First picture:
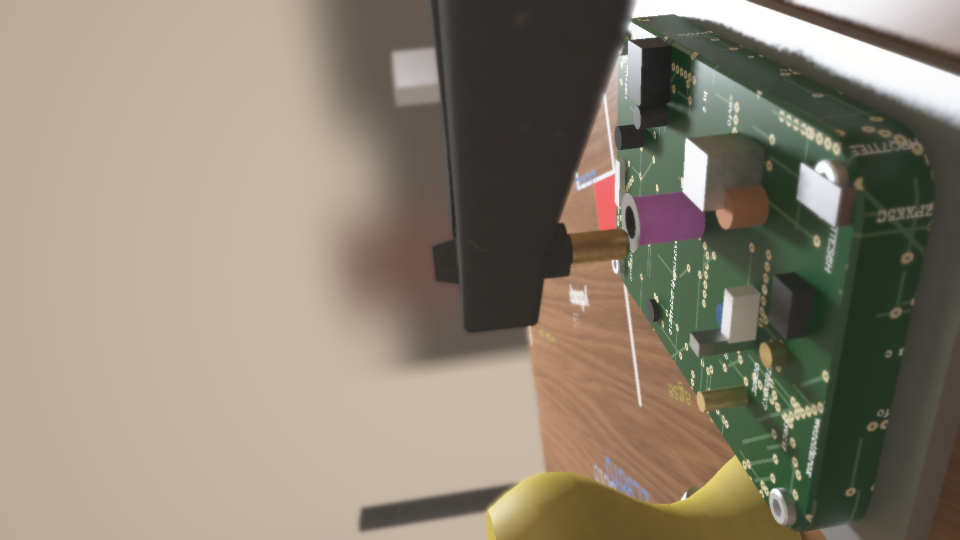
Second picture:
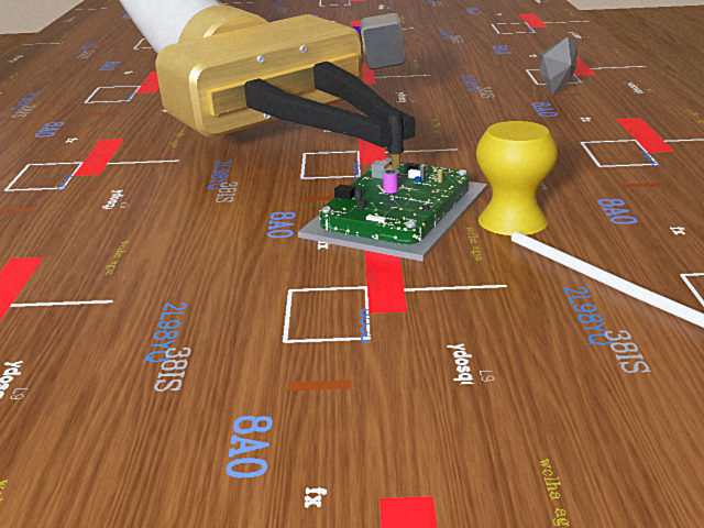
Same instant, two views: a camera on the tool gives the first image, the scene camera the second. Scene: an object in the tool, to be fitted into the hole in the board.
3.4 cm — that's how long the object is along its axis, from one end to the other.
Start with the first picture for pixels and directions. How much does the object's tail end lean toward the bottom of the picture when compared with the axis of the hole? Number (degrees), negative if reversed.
-1
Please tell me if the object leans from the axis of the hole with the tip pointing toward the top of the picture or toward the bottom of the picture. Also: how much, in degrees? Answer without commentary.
Down, 1°
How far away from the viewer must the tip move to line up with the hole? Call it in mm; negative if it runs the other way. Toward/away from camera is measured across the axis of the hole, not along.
1
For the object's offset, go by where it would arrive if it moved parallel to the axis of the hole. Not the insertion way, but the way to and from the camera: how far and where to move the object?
1 mm farther from the camera
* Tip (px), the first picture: (627, 242)
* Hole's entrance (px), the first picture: (630, 222)
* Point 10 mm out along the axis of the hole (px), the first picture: (575, 229)
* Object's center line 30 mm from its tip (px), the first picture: (457, 261)
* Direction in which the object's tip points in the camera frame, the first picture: [0.99, -0.11, 0.06]
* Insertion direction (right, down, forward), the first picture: [0.99, -0.13, 0.10]
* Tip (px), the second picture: (396, 168)
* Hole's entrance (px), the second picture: (390, 171)
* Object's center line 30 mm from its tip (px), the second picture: (394, 121)
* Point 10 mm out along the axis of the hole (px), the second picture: (390, 156)
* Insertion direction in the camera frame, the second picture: [0.04, 0.88, 0.47]
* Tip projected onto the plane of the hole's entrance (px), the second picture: (396, 170)
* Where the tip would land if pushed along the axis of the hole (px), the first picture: (635, 241)
